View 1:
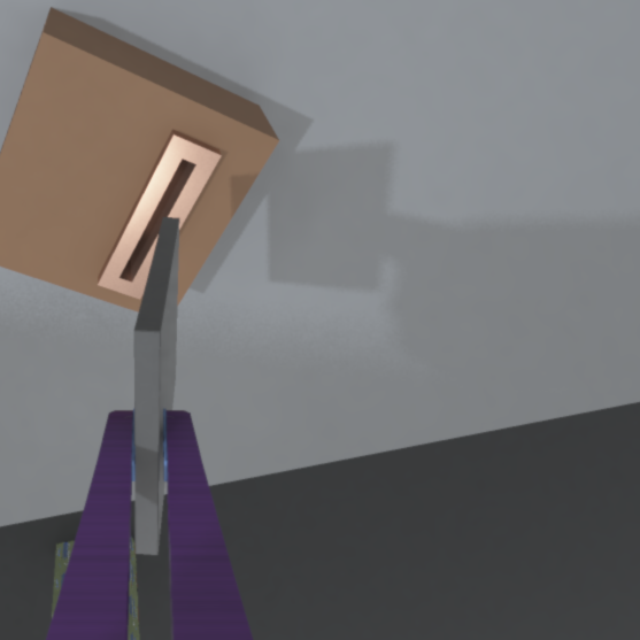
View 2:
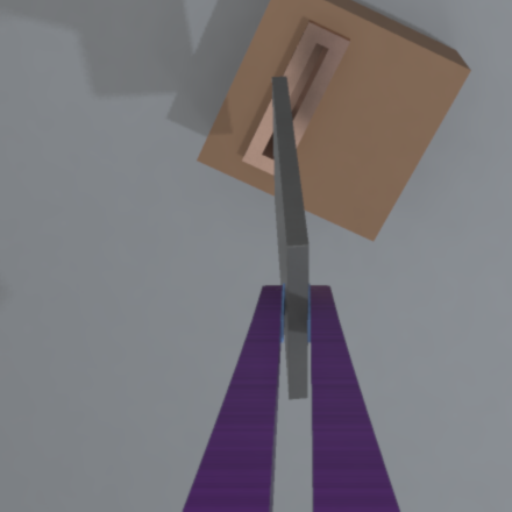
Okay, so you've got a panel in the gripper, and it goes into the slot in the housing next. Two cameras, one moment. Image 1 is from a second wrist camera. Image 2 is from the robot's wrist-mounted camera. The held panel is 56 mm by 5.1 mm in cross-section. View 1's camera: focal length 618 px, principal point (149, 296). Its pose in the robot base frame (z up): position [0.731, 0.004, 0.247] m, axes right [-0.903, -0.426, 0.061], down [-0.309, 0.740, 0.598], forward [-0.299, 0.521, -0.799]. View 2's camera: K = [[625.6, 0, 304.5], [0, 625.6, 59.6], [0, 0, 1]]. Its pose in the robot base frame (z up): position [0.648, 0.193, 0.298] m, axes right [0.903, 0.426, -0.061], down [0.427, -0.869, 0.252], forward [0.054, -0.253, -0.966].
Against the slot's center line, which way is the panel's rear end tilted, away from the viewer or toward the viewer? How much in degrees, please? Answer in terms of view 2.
Away, 11 degrees
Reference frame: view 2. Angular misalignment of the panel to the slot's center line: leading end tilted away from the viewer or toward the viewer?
Toward
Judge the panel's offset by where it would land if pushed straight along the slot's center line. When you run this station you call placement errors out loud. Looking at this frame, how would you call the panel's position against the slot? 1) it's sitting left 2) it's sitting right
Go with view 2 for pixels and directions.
1
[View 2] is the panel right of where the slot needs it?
no
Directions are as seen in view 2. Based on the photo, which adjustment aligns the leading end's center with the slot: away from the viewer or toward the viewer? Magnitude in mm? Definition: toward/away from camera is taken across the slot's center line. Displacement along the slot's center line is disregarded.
Away, 0.3 mm
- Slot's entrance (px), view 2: (294, 103)
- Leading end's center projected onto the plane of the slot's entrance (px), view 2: (291, 101)
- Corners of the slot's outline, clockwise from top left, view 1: (182, 158), (196, 164), (132, 282), (118, 277)
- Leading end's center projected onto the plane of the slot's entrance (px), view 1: (158, 225)
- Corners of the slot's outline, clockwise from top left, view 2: (316, 42), (329, 48), (273, 160), (261, 154)
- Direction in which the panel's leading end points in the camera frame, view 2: [-0.09, -0.47, 0.88]
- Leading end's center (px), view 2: (280, 143)
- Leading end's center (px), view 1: (169, 301)
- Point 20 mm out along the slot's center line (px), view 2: (290, 118)
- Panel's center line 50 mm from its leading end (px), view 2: (290, 245)
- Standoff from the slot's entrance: 48.1 mm
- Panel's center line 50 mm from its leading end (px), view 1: (157, 381)
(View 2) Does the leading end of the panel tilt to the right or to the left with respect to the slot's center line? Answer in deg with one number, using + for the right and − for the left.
-12
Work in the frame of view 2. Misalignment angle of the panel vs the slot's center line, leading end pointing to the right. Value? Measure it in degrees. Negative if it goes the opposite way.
-12
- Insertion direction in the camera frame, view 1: [-0.06, -0.60, 0.80]
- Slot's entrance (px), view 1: (155, 224)
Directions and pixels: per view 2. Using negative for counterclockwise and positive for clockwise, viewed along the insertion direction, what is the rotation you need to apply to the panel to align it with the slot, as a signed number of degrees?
+25°
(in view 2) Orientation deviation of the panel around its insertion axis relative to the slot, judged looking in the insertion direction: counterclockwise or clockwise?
counterclockwise
